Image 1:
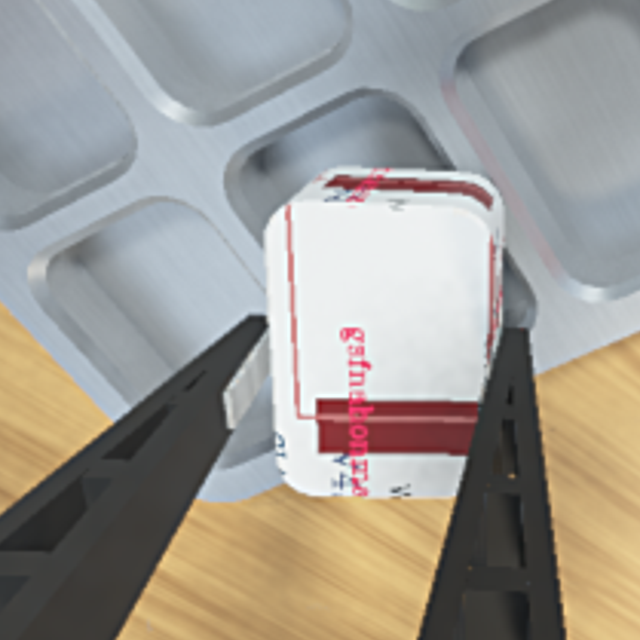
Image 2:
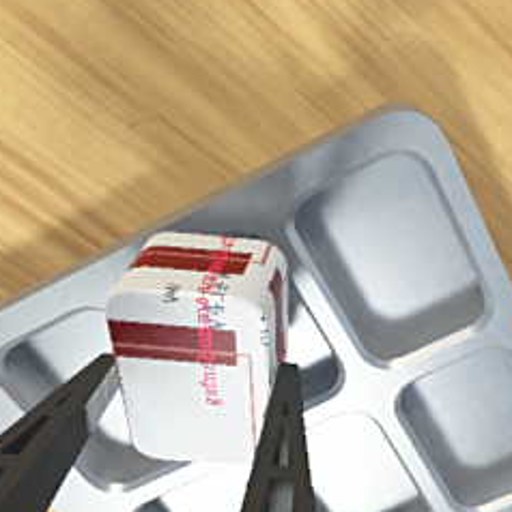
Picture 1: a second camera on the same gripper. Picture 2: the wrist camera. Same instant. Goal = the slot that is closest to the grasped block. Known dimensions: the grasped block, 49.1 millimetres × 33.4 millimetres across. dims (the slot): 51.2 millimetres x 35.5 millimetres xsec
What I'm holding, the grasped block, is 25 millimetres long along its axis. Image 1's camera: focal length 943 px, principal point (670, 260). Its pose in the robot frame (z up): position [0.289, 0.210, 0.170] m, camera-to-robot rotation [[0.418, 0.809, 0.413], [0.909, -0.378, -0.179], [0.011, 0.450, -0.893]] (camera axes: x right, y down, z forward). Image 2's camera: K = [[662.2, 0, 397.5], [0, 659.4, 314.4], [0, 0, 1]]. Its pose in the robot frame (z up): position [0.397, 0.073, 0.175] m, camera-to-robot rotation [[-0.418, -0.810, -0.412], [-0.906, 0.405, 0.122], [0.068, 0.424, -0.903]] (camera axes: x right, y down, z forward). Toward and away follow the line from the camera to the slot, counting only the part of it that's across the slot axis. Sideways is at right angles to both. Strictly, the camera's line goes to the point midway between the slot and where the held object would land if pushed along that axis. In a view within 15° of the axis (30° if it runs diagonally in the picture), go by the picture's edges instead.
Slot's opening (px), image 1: (386, 250)
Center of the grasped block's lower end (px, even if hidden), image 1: (407, 303)
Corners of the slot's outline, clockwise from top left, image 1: (216, 172), (389, 84), (541, 322), (382, 392)
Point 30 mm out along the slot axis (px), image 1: (335, 337)
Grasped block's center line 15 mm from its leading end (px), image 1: (393, 334)
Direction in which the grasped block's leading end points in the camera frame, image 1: [-0.11, -0.30, 0.95]
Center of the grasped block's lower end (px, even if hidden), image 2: (221, 321)
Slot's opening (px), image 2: (244, 339)
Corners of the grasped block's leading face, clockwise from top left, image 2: (145, 231), (284, 243), (286, 398), (168, 388)
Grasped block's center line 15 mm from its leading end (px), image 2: (205, 358)
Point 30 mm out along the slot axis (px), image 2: (225, 401)
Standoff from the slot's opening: 5.1 mm
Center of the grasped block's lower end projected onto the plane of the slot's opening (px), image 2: (225, 313)
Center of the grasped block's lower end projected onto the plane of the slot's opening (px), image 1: (414, 289)

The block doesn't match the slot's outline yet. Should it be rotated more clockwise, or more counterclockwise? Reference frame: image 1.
It should be rotated more counterclockwise.

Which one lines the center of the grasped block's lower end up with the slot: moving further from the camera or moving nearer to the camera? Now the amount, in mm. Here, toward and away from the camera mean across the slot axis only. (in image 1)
4.7 mm nearer

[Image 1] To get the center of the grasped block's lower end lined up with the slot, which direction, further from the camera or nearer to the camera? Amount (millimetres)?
4.7 mm nearer

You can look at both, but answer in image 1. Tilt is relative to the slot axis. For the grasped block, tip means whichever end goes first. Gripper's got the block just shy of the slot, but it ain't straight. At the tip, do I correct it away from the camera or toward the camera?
Toward

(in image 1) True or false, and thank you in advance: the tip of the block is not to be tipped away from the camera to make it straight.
True

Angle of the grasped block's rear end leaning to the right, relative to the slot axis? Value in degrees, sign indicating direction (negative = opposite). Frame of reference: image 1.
0
